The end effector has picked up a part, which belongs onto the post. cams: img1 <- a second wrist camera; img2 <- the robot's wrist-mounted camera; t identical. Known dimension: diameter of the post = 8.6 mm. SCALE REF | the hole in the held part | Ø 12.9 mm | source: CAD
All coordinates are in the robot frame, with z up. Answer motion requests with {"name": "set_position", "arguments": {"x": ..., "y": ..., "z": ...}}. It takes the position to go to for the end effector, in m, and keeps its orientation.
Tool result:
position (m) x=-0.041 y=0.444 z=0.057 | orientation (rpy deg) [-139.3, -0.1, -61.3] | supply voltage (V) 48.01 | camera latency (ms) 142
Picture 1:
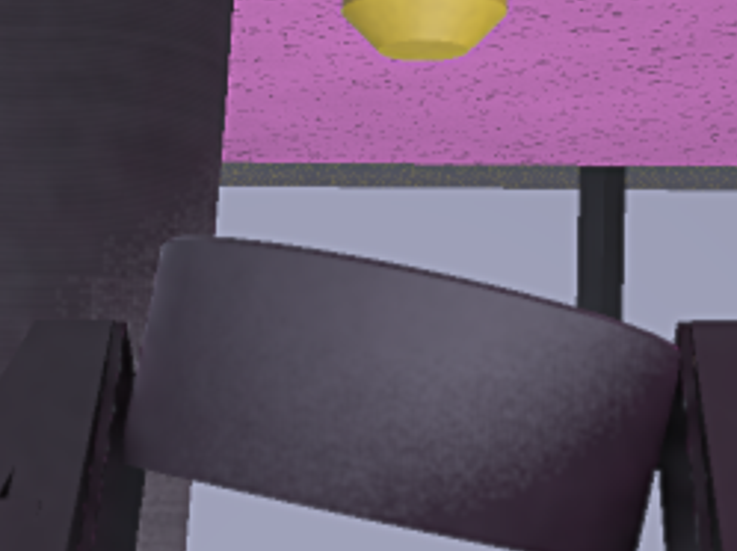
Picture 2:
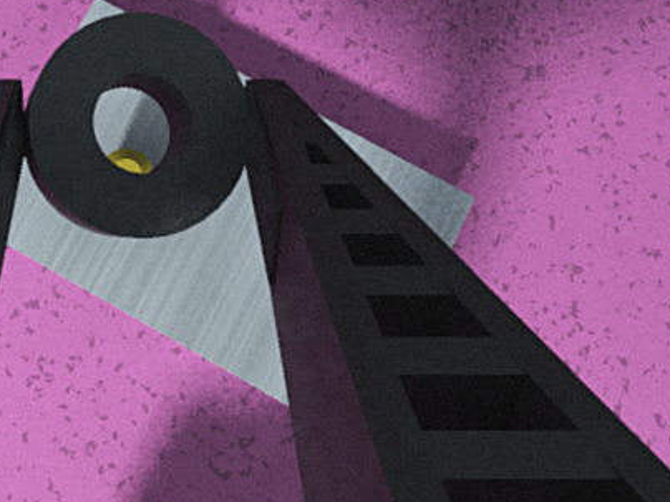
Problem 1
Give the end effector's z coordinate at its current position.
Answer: 0.057

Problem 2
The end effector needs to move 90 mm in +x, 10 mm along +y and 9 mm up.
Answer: {"name": "set_position", "arguments": {"x": 0.049, "y": 0.454, "z": 0.066}}

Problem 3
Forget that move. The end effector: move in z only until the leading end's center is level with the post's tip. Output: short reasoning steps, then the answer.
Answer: Now at x=-0.041 y=0.444 z=0.057
Move by x=0.000 y=0.000 z=-0.012
x: -0.041 + 0.000 = -0.041
y: 0.444 + 0.000 = 0.444
z: 0.057 - 0.012 = 0.045
Answer: {"name": "set_position", "arguments": {"x": -0.041, "y": 0.444, "z": 0.045}}
